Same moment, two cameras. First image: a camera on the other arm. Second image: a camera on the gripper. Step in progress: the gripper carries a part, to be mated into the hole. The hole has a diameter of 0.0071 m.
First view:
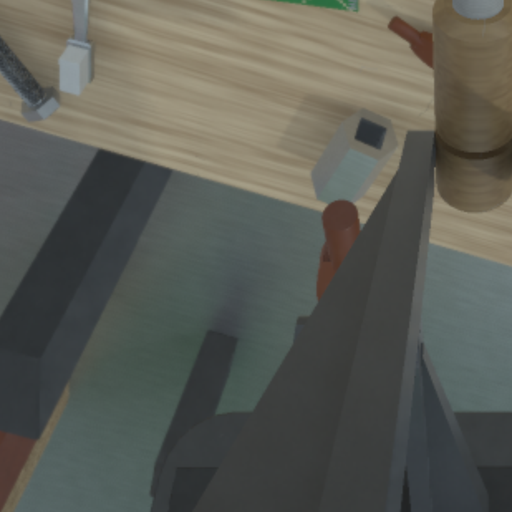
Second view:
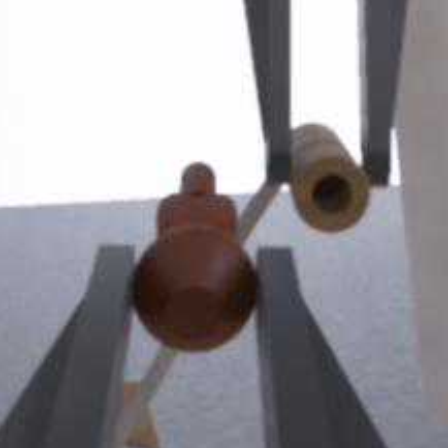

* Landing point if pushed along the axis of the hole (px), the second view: (198, 172)
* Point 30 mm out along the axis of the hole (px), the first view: (474, 284)
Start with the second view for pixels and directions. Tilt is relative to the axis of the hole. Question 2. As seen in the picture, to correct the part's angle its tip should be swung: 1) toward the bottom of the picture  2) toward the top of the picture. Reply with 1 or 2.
1
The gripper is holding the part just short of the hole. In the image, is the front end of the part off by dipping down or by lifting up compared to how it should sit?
up
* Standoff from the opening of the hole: 4.8 mm
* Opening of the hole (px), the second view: (331, 194)
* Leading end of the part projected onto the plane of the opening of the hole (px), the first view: (337, 196)
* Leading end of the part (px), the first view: (339, 215)
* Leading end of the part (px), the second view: (198, 178)
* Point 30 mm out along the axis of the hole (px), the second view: (352, 236)
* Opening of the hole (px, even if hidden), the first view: (475, 182)
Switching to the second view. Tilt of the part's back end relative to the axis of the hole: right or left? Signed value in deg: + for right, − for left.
-0.4
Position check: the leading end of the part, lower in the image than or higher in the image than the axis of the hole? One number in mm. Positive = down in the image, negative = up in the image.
-4.1
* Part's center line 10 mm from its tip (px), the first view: (344, 244)
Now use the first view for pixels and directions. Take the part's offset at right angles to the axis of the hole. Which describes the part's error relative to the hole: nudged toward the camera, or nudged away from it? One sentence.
It's nudged toward the camera.
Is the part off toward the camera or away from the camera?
toward the camera
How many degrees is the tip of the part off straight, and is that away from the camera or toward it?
7.2°, toward the camera
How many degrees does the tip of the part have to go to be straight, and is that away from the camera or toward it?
7.2°, away from the camera
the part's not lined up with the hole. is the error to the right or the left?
to the left
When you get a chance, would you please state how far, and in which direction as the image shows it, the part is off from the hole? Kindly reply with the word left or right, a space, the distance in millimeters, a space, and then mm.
left 23.5 mm
